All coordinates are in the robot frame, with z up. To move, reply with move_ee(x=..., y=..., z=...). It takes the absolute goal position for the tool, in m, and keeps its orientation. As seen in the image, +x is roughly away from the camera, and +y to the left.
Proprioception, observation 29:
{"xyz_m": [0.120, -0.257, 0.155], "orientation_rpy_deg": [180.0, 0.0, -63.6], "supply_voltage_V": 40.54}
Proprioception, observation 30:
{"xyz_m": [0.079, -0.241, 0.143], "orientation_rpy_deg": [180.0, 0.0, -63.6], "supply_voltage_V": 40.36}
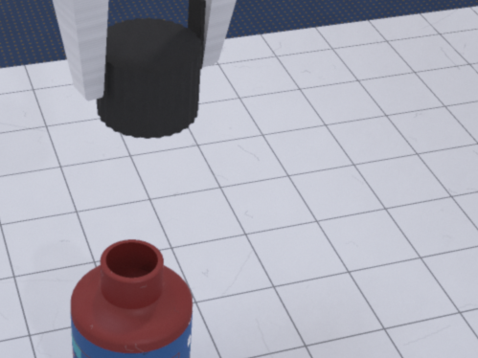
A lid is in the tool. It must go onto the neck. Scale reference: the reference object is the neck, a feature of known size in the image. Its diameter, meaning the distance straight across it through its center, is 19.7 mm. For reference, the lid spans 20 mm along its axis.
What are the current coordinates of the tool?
[0.079, -0.241, 0.143]
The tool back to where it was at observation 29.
move_ee(x=0.120, y=-0.257, z=0.155)
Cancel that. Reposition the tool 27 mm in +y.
move_ee(x=0.079, y=-0.214, z=0.143)
